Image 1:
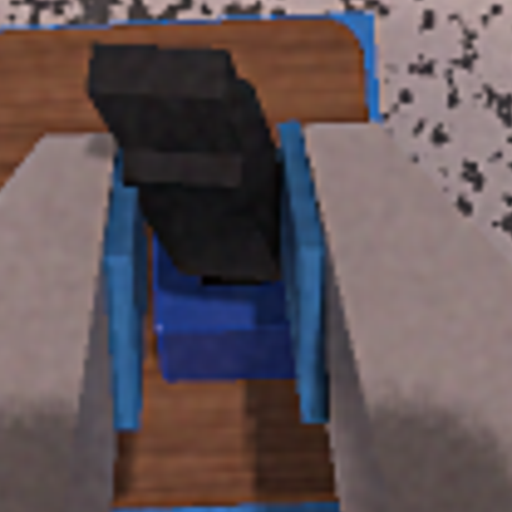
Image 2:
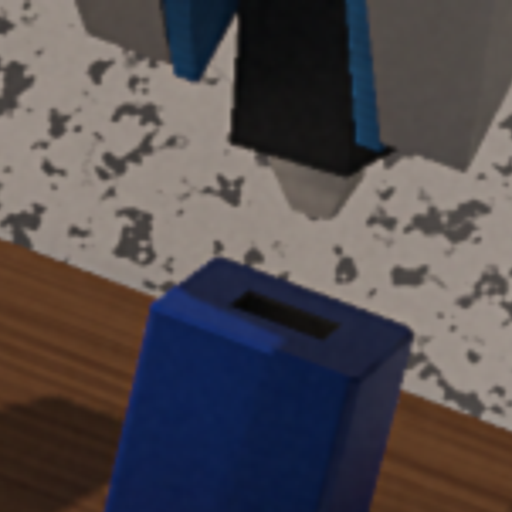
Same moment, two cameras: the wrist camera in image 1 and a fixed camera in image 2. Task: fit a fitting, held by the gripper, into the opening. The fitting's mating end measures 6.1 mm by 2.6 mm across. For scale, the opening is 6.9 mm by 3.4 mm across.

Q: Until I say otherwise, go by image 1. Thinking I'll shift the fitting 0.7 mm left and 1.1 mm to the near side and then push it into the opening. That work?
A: No. That move goes the wrong way. Swing the fitting's tail end 8° right and 3° to the far side, pivoting on its tip. Turn it 9° counterclockwise, as seen from its tail end. Shift the fitting 0.7 mm left and 1.1 mm to the far side. Then push it straight in.
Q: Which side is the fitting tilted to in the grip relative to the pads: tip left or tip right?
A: Right
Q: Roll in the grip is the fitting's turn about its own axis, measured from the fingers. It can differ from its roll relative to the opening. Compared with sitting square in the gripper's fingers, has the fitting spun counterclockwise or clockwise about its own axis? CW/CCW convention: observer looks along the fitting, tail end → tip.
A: Clockwise
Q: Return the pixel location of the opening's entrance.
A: (237, 265)
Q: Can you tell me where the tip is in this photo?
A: (243, 247)
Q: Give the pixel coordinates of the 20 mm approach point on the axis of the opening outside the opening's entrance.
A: (236, 191)
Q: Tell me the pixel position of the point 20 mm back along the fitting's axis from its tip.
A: (210, 179)
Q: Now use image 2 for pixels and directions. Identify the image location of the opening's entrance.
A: (285, 315)
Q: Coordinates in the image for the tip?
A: (314, 213)
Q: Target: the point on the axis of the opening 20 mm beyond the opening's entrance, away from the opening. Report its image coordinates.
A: (348, 55)
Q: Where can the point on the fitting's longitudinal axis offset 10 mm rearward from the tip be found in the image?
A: (324, 77)
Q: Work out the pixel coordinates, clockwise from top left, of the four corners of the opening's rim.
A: (232, 305), (250, 291), (338, 324), (321, 338)
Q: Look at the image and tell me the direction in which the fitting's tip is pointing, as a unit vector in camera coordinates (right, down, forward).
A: [-0.10, 0.87, 0.49]
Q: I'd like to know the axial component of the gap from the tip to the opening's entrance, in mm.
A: 8.6
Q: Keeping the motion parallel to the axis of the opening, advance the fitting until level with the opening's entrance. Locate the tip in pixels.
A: (287, 322)
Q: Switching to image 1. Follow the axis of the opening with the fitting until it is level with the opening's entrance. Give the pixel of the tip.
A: (243, 276)
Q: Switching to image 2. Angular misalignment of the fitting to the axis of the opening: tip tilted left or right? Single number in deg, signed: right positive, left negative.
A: 9
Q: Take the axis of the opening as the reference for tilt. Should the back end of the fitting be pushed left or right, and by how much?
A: Right, 9°
